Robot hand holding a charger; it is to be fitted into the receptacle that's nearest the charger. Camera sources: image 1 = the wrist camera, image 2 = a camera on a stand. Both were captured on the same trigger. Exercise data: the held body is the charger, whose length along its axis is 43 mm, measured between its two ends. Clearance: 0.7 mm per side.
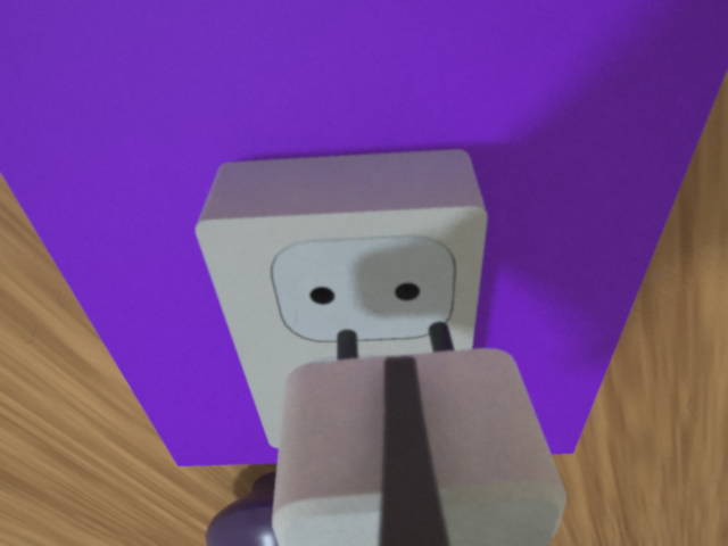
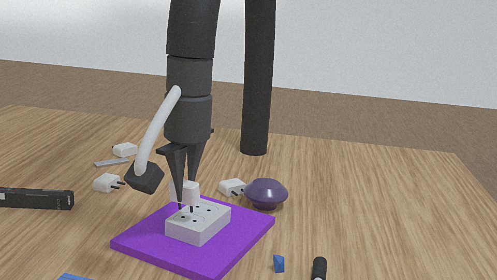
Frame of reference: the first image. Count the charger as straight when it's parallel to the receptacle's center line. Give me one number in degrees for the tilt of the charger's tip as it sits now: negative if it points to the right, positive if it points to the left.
+3°
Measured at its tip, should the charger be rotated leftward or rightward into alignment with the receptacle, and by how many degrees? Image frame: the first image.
Rightward, 3°
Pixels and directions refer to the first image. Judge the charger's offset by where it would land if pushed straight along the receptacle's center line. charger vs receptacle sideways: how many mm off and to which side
6 mm, right
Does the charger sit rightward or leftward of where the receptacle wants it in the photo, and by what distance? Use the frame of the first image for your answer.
Rightward, 6 mm
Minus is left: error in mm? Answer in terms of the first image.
6 mm
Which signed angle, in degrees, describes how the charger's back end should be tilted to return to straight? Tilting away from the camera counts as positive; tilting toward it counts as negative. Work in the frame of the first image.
+5°
